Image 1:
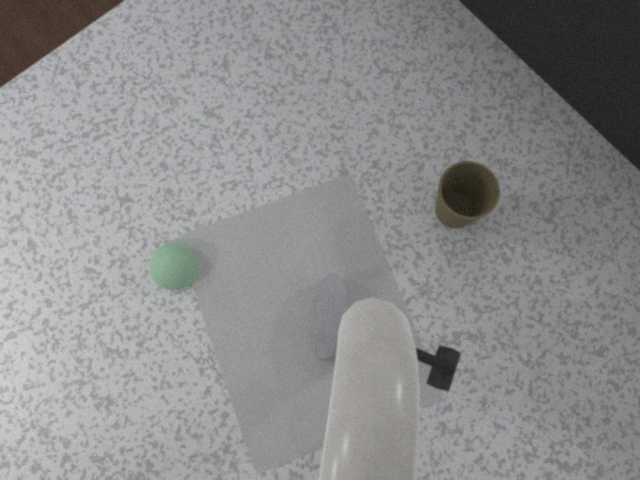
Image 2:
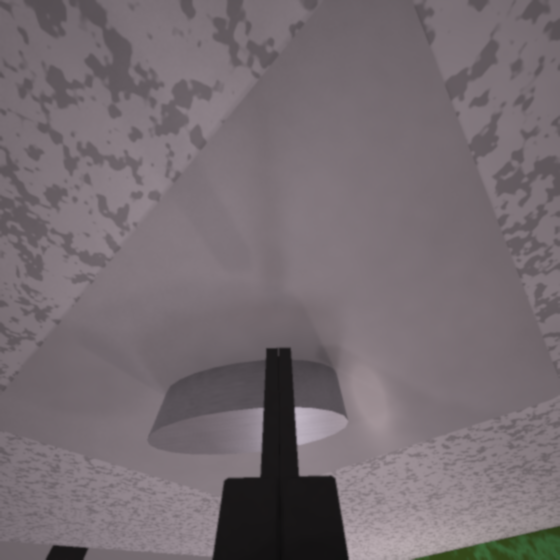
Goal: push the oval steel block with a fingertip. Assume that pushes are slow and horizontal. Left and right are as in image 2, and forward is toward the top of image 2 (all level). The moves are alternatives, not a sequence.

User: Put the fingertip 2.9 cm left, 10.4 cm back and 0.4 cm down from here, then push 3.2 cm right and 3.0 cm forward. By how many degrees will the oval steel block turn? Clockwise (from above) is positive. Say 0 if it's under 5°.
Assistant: -12

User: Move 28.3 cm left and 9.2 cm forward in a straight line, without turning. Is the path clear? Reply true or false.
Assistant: false

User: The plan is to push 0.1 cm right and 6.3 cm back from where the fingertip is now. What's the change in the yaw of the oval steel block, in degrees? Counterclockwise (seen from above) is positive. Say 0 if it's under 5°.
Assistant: -27

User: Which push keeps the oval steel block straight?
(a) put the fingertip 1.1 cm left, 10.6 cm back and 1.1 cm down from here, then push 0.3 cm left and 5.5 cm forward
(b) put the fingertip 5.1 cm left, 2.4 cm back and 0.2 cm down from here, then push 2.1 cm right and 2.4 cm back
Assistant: (b)

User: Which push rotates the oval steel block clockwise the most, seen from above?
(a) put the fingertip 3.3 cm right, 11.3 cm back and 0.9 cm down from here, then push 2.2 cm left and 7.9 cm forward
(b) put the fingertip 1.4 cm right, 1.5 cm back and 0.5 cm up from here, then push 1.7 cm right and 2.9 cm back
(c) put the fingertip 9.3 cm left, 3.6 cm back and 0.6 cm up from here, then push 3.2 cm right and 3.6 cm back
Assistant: (b)

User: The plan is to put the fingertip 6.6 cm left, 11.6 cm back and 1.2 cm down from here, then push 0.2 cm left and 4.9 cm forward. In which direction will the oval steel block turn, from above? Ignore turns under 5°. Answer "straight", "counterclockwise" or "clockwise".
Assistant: clockwise

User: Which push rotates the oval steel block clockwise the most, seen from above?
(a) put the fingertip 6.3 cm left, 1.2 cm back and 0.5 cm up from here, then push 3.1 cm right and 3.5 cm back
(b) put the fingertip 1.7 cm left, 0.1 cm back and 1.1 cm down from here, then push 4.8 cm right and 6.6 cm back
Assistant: (b)

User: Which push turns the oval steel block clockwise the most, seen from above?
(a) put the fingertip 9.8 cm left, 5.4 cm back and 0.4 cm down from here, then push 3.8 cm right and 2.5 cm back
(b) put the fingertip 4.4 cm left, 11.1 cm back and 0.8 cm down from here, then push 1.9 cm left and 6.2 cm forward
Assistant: (b)
